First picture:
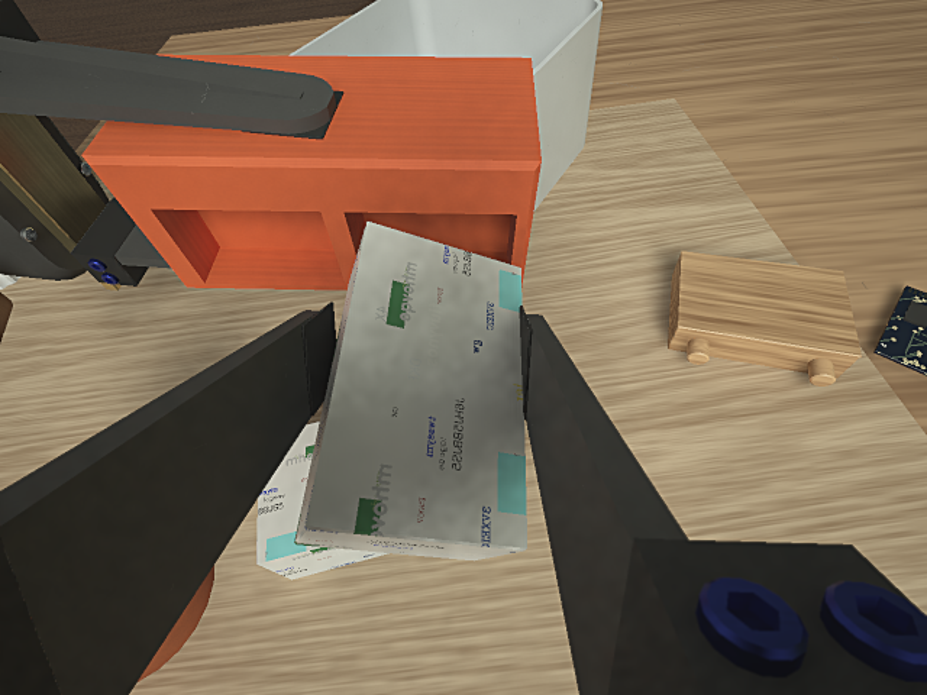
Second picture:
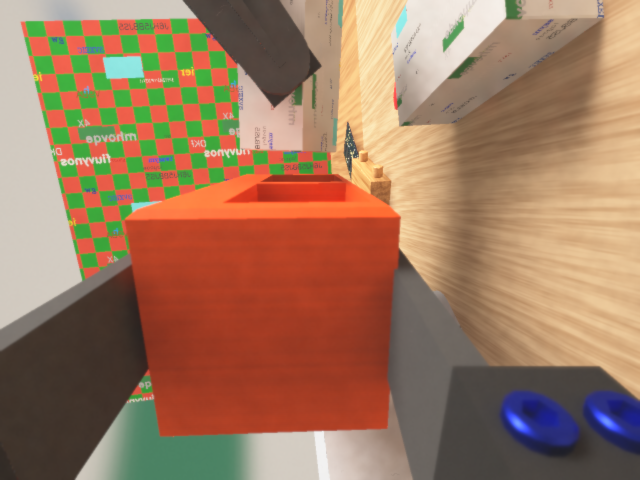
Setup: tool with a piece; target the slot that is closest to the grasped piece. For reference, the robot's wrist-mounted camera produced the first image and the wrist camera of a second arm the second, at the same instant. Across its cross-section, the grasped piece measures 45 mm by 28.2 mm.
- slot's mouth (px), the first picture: (433, 254)
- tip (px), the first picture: (432, 274)
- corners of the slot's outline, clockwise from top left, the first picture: (343, 212), (517, 214), (508, 289), (365, 286)
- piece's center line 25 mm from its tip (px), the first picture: (425, 345)
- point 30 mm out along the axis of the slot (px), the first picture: (427, 331)
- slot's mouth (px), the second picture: (302, 177)
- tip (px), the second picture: (293, 151)
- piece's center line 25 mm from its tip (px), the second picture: (294, 93)
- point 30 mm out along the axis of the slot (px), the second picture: (301, 110)
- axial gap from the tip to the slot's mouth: 12 mm
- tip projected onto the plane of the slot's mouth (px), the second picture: (293, 177)
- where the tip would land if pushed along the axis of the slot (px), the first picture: (434, 244)
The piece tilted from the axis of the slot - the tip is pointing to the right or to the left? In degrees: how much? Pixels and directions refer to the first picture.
right, 1°
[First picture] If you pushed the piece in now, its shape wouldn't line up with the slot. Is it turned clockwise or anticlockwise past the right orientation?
It's turned clockwise past it.
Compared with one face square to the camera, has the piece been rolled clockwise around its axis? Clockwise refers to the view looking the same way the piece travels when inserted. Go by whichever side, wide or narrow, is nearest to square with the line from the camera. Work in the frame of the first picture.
yes
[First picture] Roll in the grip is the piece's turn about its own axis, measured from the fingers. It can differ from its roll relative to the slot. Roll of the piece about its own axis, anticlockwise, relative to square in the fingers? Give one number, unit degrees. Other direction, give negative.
-22
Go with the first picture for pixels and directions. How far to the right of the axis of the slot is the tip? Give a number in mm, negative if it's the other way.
0
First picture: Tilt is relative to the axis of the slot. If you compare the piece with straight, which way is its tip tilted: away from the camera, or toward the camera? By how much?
Toward the camera, 2 degrees
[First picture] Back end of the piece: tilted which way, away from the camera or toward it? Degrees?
Away from the camera, 2°
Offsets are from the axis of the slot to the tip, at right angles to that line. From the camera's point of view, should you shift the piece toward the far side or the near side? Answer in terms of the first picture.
The far side
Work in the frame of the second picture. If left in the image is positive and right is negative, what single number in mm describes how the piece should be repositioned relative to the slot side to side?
-4 mm
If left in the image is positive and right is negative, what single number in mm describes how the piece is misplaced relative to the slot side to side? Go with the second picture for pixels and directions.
+4 mm
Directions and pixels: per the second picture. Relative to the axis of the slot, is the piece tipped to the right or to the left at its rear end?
right
